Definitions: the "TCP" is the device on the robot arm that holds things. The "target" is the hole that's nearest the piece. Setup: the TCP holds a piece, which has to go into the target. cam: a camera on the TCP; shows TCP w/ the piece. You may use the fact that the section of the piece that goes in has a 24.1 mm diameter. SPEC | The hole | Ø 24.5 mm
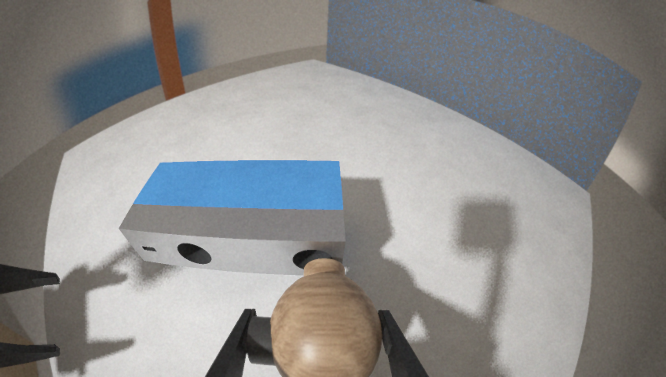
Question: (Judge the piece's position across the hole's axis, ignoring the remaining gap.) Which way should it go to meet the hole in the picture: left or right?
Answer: Left

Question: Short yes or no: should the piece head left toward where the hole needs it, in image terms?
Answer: Yes

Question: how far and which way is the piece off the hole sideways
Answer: 6.9 mm right
